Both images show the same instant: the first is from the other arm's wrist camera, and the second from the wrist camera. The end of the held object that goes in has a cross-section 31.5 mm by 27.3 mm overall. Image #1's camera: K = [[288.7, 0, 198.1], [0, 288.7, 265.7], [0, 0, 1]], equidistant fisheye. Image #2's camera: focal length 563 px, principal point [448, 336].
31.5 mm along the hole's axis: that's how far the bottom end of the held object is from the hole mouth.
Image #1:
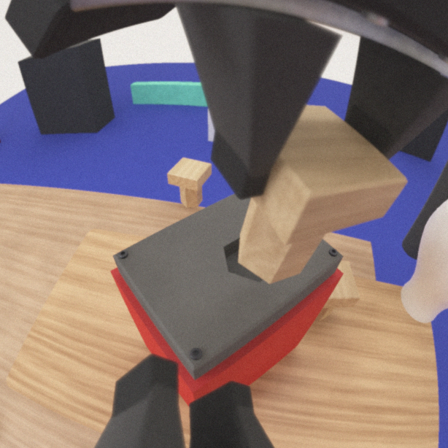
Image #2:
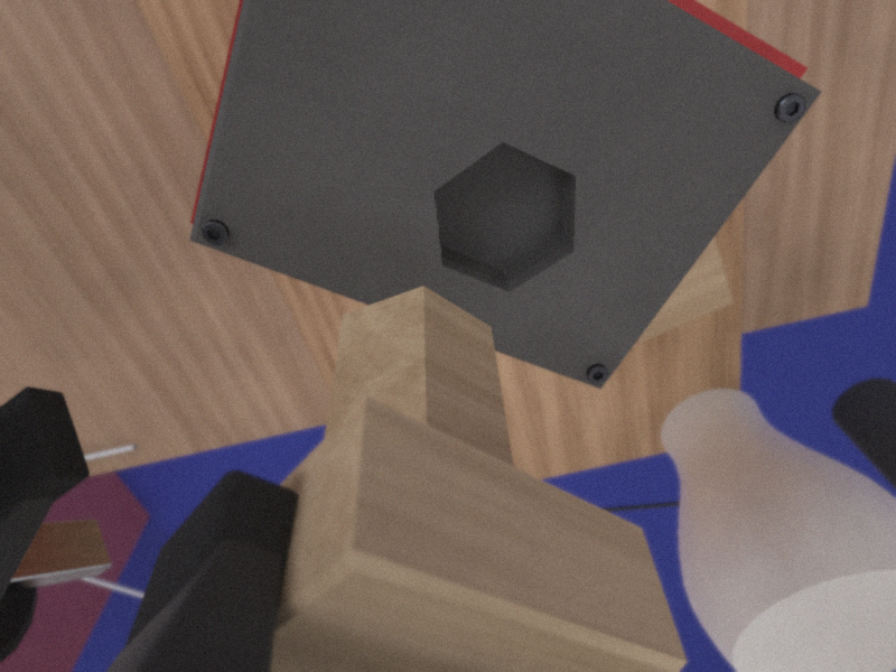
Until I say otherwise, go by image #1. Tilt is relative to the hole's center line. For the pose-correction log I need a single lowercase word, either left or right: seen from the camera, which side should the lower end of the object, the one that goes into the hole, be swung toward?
right
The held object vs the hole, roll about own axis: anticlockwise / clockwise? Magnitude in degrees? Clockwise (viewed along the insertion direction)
Clockwise, 13.7 degrees
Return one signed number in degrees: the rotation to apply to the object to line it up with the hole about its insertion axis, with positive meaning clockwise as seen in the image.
-13.7
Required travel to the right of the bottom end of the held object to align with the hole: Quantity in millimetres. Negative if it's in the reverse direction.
-7.8
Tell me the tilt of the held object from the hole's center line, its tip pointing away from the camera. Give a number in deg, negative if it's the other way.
+1.4
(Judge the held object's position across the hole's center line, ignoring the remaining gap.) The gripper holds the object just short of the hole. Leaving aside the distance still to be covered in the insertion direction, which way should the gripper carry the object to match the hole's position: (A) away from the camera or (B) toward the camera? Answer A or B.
A
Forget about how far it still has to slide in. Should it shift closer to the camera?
No
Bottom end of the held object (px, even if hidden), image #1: [269, 254]
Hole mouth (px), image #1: [252, 256]
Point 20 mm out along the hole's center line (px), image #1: [256, 232]
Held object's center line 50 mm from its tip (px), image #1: [310, 161]
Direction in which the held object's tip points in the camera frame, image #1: [-0.09, 0.56, 0.83]
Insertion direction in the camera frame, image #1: [0.03, 0.61, 0.79]
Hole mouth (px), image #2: [506, 222]
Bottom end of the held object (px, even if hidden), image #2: [413, 348]
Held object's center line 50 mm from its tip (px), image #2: [413, 610]
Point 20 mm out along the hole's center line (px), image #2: [518, 259]
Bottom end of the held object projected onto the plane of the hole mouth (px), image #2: [415, 275]
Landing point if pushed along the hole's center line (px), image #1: [259, 293]
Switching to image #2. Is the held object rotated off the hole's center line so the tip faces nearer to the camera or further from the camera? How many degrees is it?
Nearer, 7.7 degrees
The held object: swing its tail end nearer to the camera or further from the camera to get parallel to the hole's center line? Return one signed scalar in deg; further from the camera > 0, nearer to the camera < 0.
-7.7
